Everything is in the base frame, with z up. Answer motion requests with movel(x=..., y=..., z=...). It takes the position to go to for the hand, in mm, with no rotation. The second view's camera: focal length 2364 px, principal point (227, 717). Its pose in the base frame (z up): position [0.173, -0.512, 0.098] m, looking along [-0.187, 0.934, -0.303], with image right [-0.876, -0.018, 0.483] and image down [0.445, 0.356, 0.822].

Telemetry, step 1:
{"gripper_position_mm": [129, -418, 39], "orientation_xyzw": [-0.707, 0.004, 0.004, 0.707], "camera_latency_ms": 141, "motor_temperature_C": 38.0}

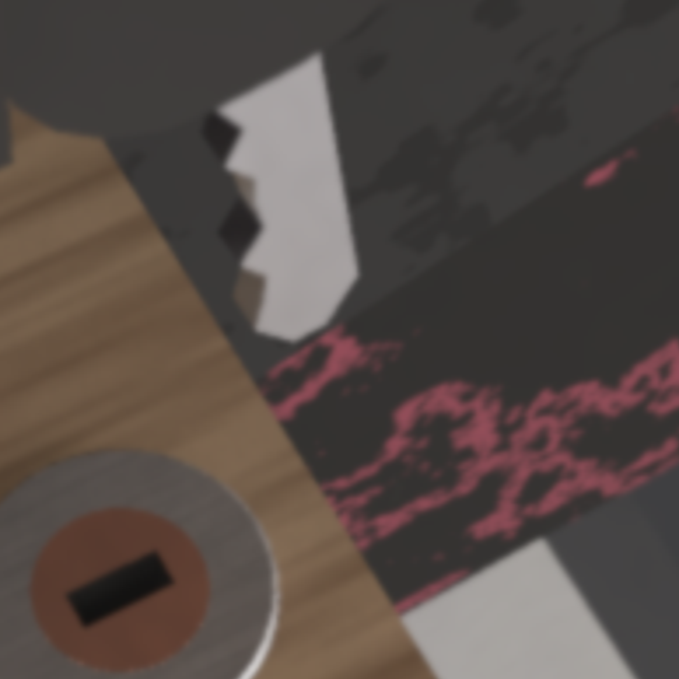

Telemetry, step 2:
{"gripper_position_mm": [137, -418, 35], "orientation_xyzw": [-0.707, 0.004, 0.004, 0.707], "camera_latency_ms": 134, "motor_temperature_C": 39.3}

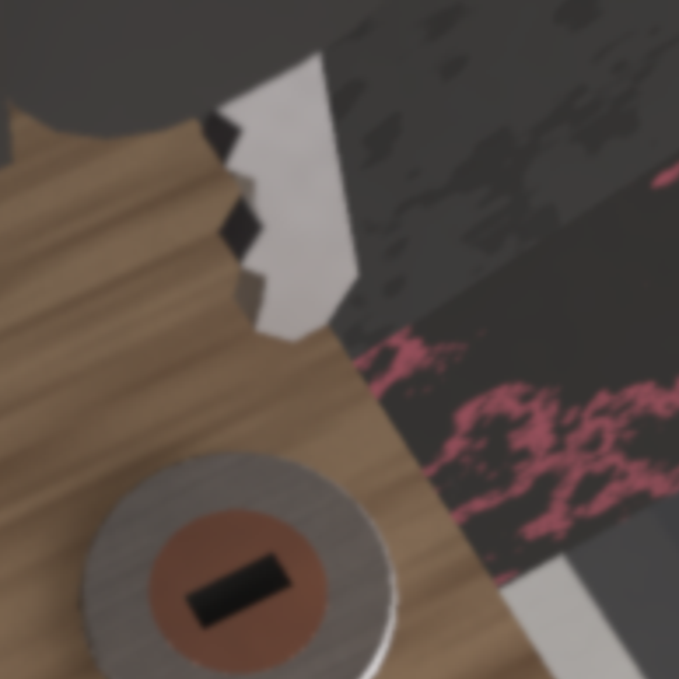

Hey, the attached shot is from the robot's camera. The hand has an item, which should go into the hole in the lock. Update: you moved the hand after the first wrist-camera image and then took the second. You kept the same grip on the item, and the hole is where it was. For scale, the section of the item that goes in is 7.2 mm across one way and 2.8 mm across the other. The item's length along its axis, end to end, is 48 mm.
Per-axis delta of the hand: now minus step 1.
[8, 0, -4]
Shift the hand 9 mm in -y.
movel(x=137, y=-427, z=35)
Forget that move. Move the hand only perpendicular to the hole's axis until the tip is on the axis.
movel(x=140, y=-418, z=35)
